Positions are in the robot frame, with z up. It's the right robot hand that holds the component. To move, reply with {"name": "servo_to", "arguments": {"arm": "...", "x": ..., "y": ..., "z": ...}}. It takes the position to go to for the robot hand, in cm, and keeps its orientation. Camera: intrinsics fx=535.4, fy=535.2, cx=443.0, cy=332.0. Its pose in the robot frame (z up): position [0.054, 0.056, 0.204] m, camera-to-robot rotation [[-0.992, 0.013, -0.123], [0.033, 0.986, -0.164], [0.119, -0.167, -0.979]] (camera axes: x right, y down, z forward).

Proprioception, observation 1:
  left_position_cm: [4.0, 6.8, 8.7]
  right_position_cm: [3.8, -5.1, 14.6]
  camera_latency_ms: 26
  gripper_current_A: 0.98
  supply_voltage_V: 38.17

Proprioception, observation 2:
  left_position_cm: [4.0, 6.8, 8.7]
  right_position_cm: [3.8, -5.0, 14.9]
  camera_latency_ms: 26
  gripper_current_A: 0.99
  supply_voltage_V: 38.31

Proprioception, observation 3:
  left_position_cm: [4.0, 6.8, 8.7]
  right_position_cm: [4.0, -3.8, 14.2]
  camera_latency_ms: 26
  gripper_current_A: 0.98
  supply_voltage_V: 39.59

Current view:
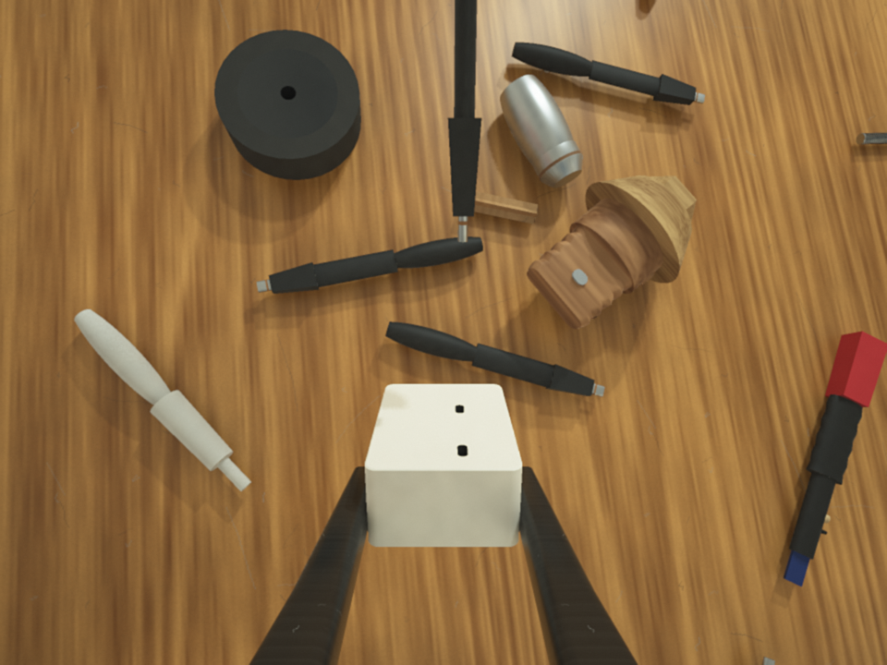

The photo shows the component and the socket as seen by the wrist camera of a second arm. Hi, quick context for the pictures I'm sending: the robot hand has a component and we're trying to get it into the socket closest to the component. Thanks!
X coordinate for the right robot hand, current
4.0
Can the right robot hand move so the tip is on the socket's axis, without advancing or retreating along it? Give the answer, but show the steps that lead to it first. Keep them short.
Now at [4.0, -3.8, 14.2]
Move by [-0.1, -0.3, -0.5]
x: 4.0 - 0.1 = 3.9
y: -3.8 - 0.3 = -4.1
z: 14.2 - 0.5 = 13.7
Final answer: {"name": "servo_to", "arguments": {"arm": "right", "x": 3.9, "y": -4.1, "z": 13.7}}
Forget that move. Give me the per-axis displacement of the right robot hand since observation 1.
[0.2, 1.3, -0.4]
